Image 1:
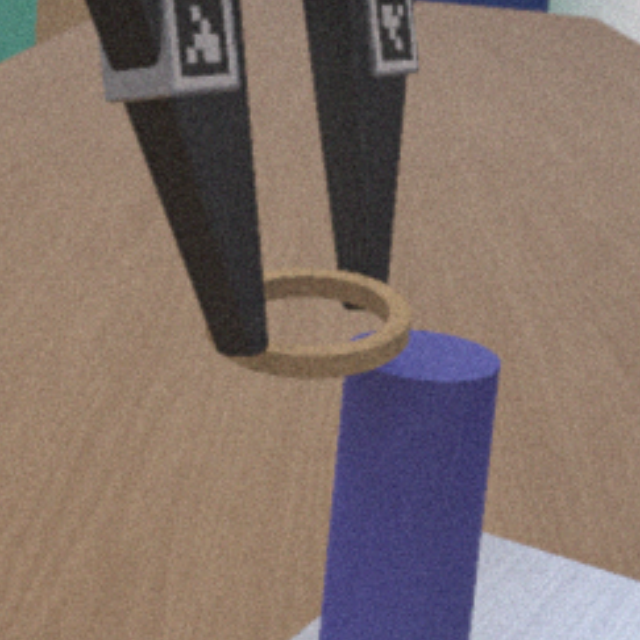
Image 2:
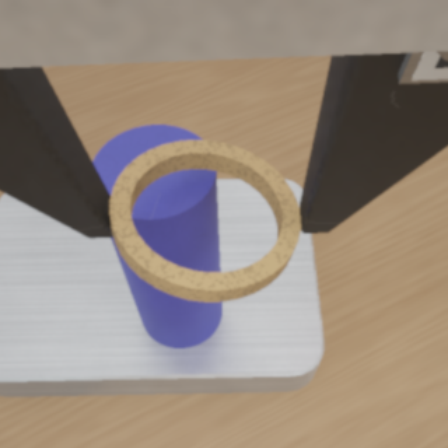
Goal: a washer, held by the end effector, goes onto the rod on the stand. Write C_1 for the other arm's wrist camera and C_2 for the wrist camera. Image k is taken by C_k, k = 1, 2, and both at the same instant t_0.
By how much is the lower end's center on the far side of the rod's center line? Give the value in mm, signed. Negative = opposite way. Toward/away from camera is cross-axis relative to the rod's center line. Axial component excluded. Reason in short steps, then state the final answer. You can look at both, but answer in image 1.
Image 1: lower end at [307, 331], rod at [423, 353]
Image 2: lower end at [205, 223], rod at [153, 169]
Let g be the gap along the axis, d the offset away from image 1's camera, and s the offset to the right in image 1
s ≈ -19.1 mm
In image 1 it looks 1.4 mm out along the axis: 0.95 g + 0.31 d + 0.01 s = 1.4
In image 2 it looks 7.3 mm across the axis (right is positive): -0.97 d - 0.25 s = 7.3
Solving: g = 2.5 mm, d = -2.6 mm
Answer: -2.6

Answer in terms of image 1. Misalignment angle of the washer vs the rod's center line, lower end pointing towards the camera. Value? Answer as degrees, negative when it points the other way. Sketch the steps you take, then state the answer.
Lower end at [307, 331]
10 mm back along its center line: [309, 274]
If it were straight, that would be at [313, 272]
The difference has a component of 2.4 px closer to the camera
At about 1.7 px/mm, that's 2.4 / 1.7 = 1.4 mm
Its top leans asin(1.4 / 10) = 8° that way, so its lower end points farther from the camera
Answer: -8

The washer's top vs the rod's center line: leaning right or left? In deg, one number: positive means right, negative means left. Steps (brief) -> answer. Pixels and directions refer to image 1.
Lower end at [307, 331]
10 mm back along its center line: [309, 274]
If it were straight, that would be at [313, 272]
The difference has a component of 3.3 px left
At about 6.21 px/mm, that's 3.3 / 6.21 = 0.5 mm
Its top leans asin(0.5 / 10) = 3° that way, so its lower end points right
Answer: -3
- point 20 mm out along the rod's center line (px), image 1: [435, 235]
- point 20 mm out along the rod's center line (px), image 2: [134, 77]
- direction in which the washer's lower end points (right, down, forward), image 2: [-0.13, 0.45, 0.88]
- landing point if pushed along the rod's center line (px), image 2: [206, 232]
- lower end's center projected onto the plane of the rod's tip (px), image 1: [306, 346]
